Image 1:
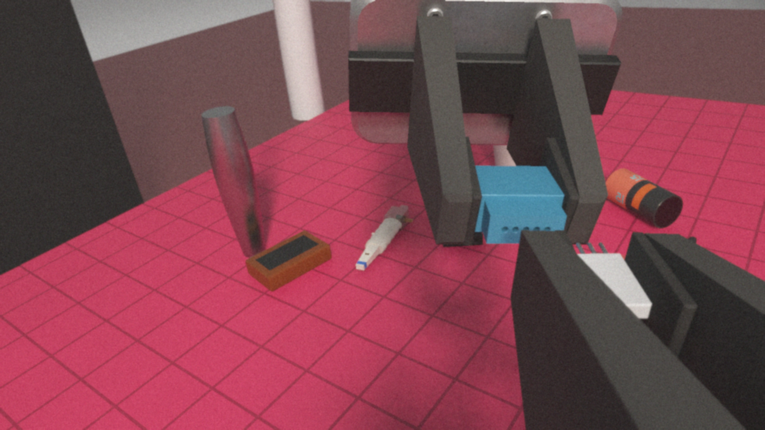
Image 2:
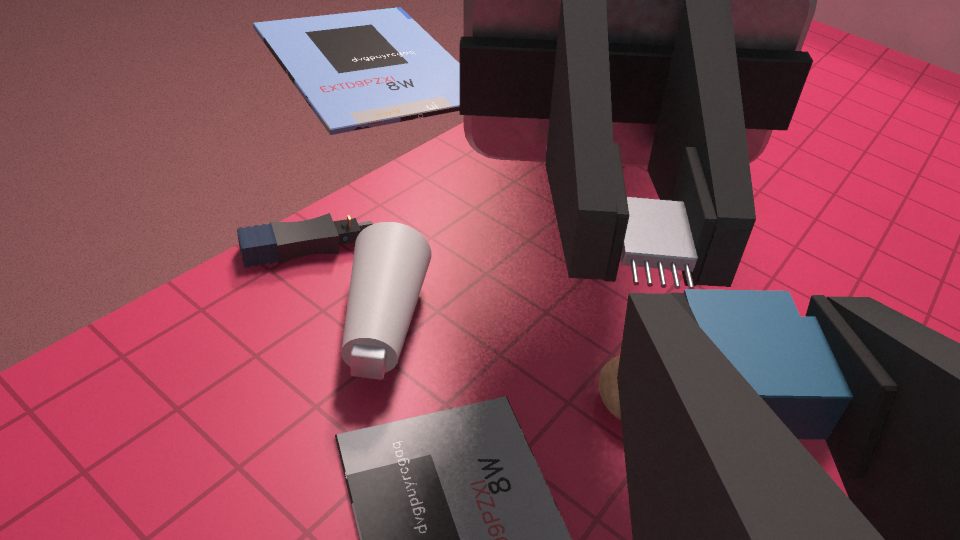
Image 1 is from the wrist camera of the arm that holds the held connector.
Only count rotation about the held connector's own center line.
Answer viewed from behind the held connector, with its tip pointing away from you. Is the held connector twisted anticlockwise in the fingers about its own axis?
yes
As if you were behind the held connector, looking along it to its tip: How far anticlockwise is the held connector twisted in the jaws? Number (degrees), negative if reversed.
3
